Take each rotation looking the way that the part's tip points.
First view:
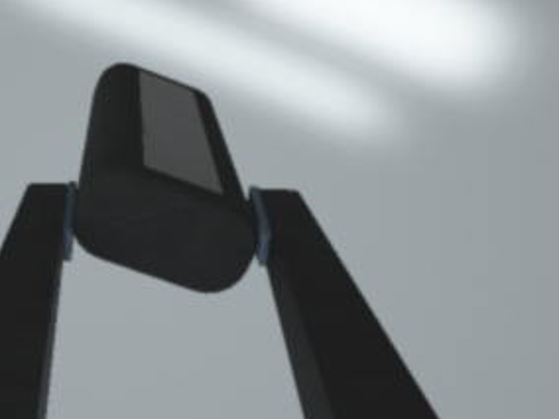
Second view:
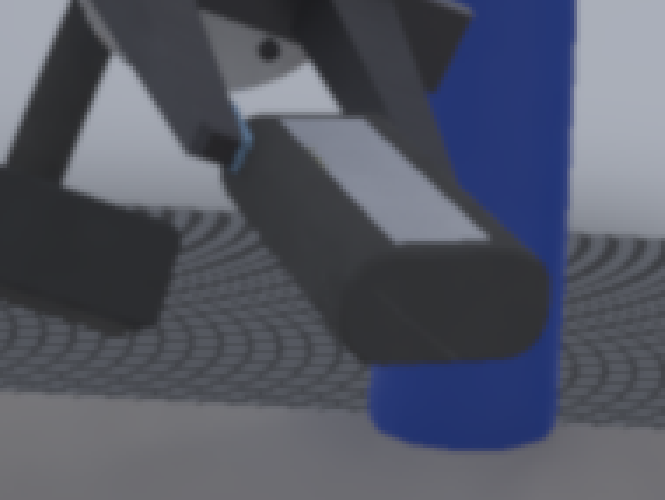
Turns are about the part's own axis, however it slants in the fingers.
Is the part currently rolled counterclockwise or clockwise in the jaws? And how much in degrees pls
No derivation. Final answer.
Clockwise, 19 deg
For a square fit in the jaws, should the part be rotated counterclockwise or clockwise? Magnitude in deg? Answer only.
Counterclockwise, 19 deg
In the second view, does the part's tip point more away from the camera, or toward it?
Toward
